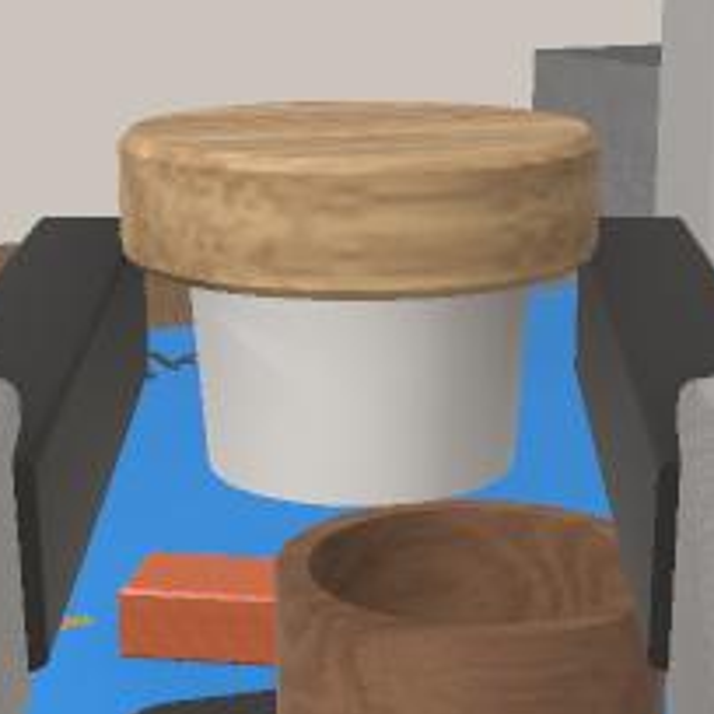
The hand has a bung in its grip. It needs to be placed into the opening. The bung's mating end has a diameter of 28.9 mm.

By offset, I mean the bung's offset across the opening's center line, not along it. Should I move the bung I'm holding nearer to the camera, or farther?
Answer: I should move it farther.

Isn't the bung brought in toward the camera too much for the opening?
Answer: Yes

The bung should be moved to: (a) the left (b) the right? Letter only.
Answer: b
